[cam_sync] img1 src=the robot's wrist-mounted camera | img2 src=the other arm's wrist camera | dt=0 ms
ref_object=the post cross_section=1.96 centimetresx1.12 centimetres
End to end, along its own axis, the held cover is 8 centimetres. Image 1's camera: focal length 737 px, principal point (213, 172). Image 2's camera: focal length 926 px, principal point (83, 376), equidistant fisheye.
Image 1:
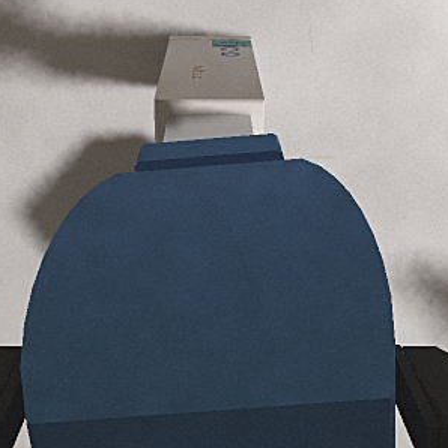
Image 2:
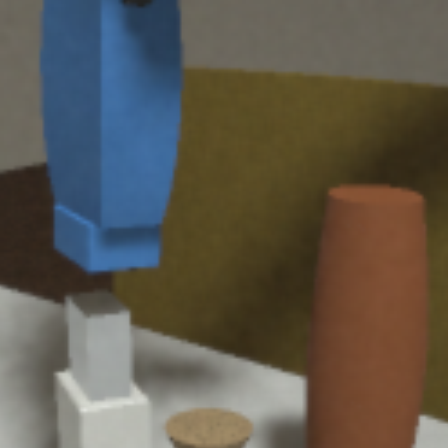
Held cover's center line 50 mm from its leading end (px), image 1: (213, 312)
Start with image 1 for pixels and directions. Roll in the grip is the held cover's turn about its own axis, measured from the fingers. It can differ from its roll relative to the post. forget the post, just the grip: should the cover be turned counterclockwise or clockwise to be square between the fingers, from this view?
clockwise
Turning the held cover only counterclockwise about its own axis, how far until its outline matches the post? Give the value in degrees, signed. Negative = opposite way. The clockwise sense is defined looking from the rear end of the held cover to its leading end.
-5
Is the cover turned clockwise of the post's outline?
No.
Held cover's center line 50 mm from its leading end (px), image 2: (106, 54)
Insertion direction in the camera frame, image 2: [0.04, 0.92, 0.38]
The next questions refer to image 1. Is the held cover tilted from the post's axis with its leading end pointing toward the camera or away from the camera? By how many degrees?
Away, 3°
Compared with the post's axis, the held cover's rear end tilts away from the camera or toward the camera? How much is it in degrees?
Toward, 3°
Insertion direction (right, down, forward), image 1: [0.00, -0.37, 0.93]
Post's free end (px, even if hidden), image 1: (208, 170)
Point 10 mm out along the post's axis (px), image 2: (95, 265)
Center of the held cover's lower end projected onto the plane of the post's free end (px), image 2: (106, 303)
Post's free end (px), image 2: (97, 303)
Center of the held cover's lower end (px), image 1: (212, 182)
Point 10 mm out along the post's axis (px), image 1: (208, 189)
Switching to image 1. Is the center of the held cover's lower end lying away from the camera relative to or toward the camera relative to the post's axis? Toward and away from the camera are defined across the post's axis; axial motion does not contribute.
Toward
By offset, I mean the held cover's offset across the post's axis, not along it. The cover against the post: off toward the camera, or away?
toward the camera
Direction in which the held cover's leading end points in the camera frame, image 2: [0.00, 0.93, 0.37]
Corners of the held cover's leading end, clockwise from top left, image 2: (52, 247), (119, 241), (161, 266), (88, 273)
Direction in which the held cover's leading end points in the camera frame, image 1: [0.00, -0.33, 0.94]
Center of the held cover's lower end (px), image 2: (105, 256)
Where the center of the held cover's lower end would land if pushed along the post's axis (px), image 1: (212, 160)
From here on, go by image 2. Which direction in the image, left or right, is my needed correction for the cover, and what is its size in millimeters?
Left, 2.4 mm
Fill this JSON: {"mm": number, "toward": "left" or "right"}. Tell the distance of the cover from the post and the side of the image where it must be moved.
{"mm": 2.4, "toward": "left"}
